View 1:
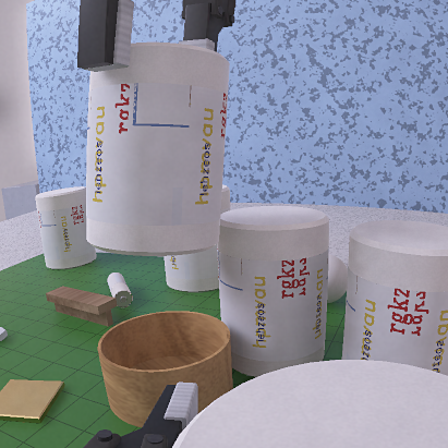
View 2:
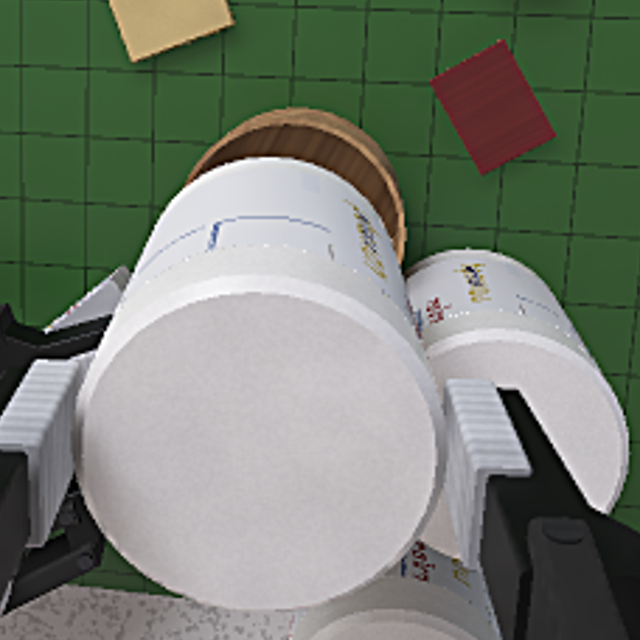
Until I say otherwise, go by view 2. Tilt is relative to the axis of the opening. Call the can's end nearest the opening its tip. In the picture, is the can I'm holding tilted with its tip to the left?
Yes
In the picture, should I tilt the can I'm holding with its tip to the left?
No
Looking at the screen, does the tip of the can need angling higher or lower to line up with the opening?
Lower
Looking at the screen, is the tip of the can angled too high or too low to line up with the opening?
Too high
